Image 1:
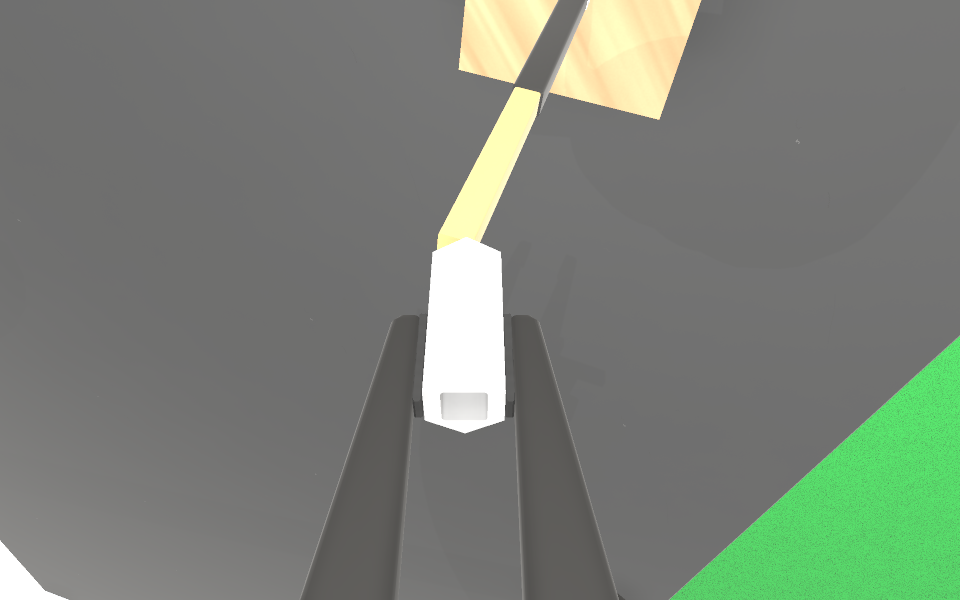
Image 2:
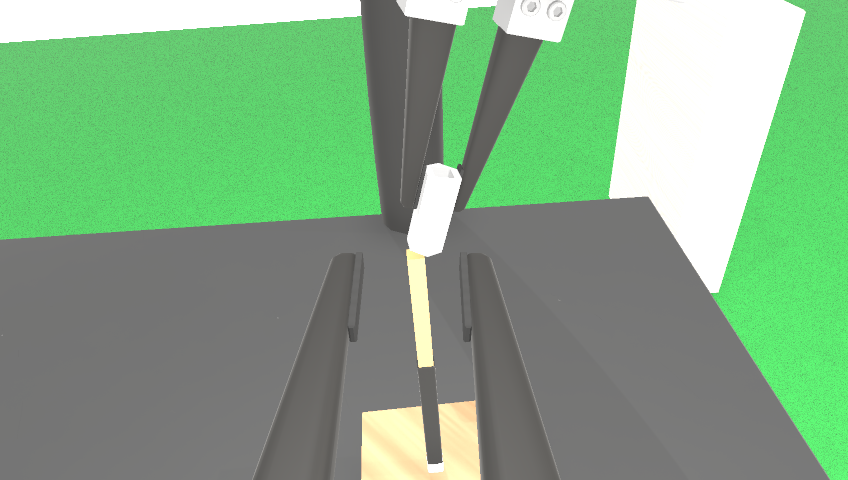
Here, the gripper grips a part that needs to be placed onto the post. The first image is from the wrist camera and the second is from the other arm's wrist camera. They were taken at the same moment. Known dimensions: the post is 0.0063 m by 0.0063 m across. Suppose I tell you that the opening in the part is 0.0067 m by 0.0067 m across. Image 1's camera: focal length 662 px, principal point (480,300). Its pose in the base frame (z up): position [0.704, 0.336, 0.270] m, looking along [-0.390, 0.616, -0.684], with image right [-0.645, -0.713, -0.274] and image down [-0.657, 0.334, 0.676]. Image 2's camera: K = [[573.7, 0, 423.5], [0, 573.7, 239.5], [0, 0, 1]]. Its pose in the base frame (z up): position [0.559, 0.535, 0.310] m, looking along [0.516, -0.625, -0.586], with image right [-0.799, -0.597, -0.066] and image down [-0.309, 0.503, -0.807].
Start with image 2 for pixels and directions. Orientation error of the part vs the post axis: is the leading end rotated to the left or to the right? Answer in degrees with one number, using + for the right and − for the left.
-15.8

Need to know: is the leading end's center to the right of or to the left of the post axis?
Right

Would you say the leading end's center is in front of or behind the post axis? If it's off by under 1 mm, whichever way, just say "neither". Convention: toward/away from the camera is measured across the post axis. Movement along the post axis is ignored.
neither

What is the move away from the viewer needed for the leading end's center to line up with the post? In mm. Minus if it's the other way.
-0.2

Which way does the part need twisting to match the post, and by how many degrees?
Clockwise, 6.8°

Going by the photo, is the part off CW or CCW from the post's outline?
It's off 6.8° CCW.

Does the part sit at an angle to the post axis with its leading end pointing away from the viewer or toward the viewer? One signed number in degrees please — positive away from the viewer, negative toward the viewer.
-1.7

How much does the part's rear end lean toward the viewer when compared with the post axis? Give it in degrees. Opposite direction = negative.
-1.7

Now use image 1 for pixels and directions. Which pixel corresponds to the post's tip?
(453,250)

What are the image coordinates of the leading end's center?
(467,265)

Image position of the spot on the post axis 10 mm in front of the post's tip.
(436,287)

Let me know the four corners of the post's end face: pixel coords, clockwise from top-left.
(438,232), (472,242), (468,268), (435,259)

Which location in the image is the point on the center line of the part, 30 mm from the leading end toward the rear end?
(464,405)

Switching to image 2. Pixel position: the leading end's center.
(424,246)

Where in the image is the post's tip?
(415,253)

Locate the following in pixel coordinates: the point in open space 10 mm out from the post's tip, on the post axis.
(413,231)

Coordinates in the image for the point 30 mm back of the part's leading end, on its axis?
(442,172)

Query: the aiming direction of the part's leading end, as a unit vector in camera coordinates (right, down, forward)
[-0.21, 0.82, 0.54]

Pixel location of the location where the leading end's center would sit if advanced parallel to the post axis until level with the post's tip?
(424,252)

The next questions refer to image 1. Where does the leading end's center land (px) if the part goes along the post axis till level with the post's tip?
(471,255)

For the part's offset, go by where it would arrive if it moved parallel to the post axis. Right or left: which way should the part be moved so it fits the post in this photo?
left

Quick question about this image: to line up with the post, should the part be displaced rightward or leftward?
It should be displaced leftward.

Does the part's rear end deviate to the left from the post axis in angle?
No

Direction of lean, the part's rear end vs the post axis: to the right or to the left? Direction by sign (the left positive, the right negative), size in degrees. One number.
-15.1
